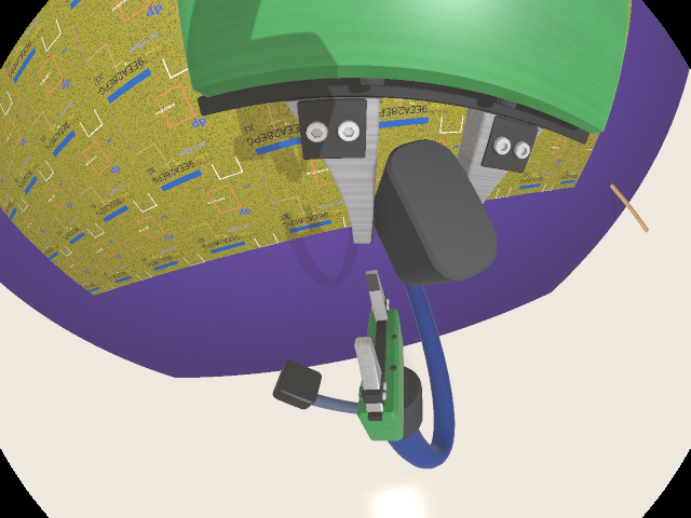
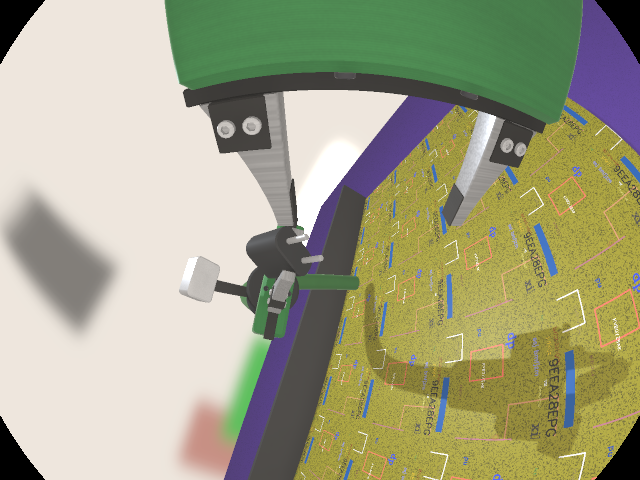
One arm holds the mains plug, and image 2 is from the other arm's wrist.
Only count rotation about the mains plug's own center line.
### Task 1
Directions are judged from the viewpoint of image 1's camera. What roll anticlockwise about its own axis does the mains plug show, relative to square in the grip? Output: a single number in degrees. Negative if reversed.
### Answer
+23
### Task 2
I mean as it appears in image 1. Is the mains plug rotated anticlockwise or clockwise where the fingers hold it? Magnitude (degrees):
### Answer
anticlockwise, 23°
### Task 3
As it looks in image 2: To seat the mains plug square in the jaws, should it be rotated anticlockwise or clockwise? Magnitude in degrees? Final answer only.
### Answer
anticlockwise, 23°
